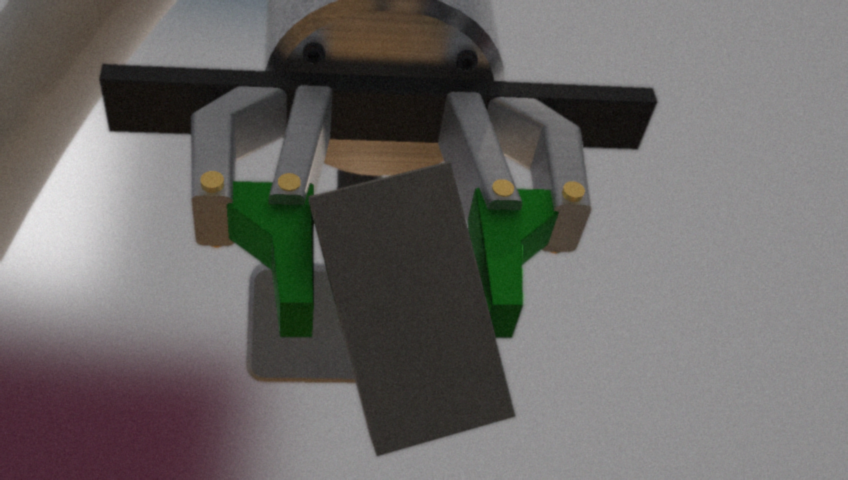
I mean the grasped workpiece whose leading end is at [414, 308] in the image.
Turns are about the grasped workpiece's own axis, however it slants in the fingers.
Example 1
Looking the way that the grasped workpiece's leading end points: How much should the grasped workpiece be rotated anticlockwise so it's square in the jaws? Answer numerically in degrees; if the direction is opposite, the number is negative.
16
